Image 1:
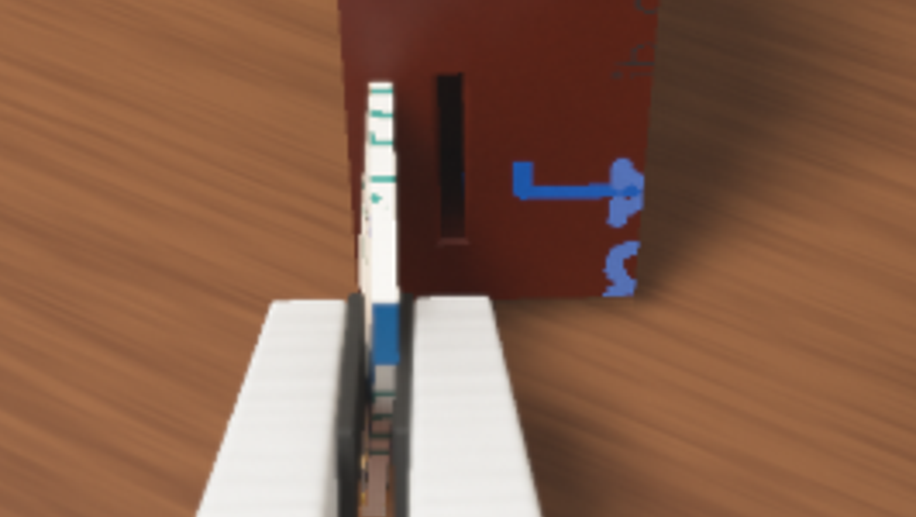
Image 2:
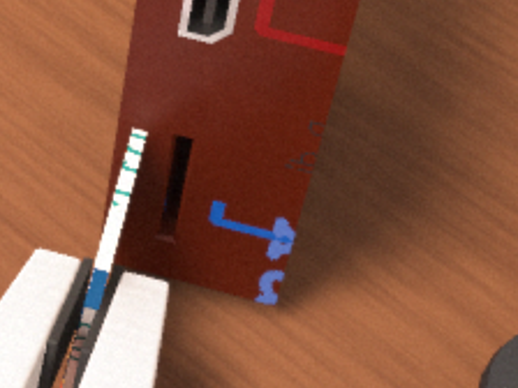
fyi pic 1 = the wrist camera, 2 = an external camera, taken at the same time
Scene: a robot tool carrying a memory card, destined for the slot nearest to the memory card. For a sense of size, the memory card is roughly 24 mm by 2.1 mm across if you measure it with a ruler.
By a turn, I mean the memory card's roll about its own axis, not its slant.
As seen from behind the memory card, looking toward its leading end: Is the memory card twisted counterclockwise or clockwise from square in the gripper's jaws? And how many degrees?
4° clockwise

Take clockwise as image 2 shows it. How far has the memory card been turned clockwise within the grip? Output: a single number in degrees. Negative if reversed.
4
